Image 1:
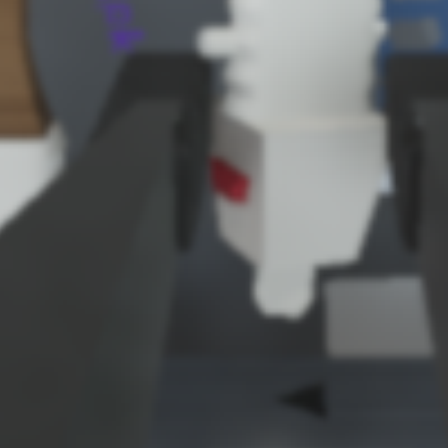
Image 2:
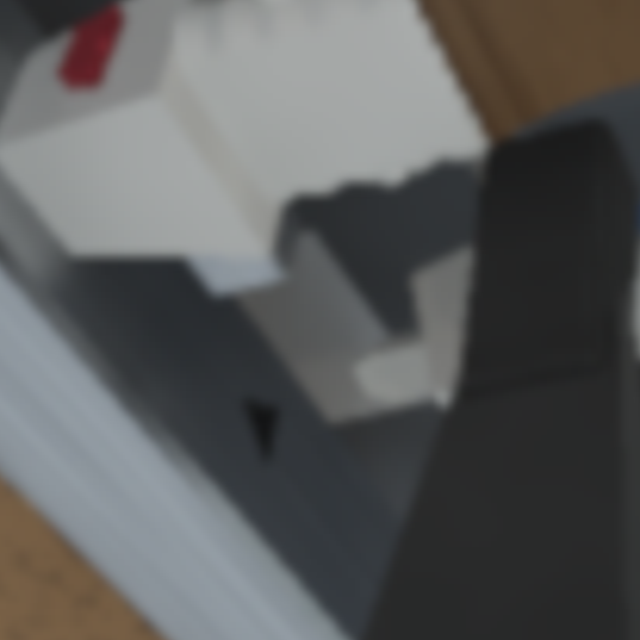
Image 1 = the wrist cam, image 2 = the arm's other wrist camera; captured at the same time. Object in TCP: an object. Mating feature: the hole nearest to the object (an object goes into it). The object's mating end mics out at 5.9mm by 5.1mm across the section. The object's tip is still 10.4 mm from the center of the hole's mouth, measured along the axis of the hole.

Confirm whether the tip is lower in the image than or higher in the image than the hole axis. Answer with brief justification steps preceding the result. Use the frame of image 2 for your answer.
Tip at [360, 372], hole at [263, 424]
Gap along the axis ≈ 10.4 mm
Pushed straight in, it lands at [250, 395]
Its miss has a component of 31.4 px up in the image
Scale that way ≈ 11.47 px/mm
Offset = 31.4 / 11.47 = 2.7 mm
Answer: higher
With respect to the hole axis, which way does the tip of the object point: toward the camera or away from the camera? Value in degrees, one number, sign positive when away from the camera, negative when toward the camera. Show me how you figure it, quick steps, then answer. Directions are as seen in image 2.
Tip at [360, 372]
10 mm back along its center line: [472, 343]
If it were straight, that would be at [468, 349]
The difference has a component of 6.0 px away from the camera
At about 4.03 px/mm, that's 6.0 / 4.03 = 1.5 mm
Its back end leans asin(1.5 / 10) = 9° that way, so its tip points toward the camera
Answer: -9
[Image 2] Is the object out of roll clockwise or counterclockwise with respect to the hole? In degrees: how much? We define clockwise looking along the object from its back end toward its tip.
counterclockwise, 27 deg
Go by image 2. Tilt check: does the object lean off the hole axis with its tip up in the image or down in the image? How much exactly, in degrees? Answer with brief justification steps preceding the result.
Tip at [360, 372]
10 mm back along its center line: [472, 343]
If it were straight, that would be at [468, 349]
The difference has a component of 5.3 px up in the image
At about 11.86 px/mm, that's 5.3 / 11.86 = 0.4 mm
Its back end leans asin(0.4 / 10) = 2° that way, so its tip points down in the image
Answer: down, 2 deg
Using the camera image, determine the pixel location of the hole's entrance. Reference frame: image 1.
[307, 398]
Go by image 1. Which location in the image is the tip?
[282, 310]
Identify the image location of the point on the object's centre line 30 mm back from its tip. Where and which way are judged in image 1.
[303, 38]
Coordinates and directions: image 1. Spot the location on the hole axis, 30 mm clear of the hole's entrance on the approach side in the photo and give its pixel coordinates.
[307, 148]
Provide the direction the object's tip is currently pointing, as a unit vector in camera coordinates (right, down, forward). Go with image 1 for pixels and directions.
[-0.08, 0.98, 0.20]
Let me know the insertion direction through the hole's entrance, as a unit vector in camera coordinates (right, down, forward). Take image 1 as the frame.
[0.00, 0.94, 0.33]
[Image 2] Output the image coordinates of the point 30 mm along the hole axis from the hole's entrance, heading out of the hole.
[586, 358]
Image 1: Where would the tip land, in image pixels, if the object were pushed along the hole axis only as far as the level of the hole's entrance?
[282, 392]
